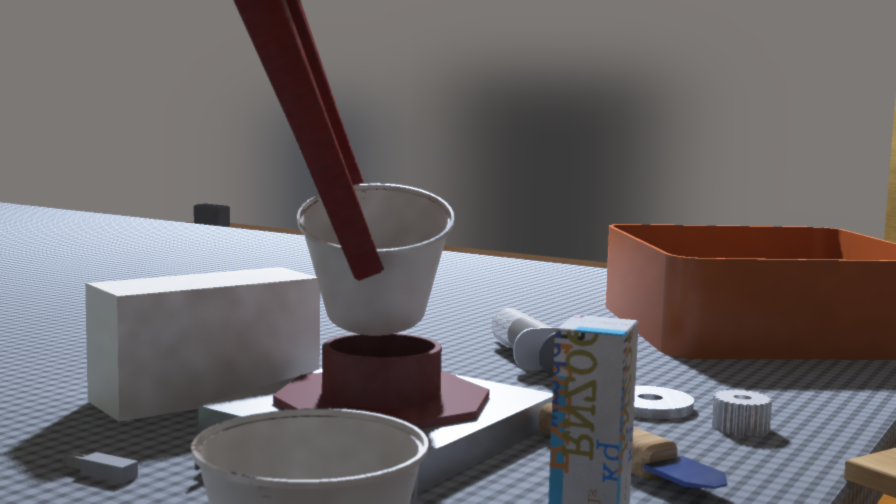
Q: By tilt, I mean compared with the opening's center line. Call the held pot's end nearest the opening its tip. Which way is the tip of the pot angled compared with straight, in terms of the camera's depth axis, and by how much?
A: Away from the camera, 19°

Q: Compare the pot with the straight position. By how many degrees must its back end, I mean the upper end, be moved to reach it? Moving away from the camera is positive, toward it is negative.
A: +19°

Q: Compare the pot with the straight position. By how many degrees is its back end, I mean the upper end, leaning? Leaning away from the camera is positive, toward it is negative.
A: -19°

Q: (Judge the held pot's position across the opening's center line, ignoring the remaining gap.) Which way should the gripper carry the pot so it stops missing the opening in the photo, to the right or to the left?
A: It should carry it to the right.

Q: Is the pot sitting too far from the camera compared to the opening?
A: Yes

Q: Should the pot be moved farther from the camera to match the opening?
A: No

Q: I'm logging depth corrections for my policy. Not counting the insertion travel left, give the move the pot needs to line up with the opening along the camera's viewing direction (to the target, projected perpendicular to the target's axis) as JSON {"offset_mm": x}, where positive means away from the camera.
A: {"offset_mm": -15.9}
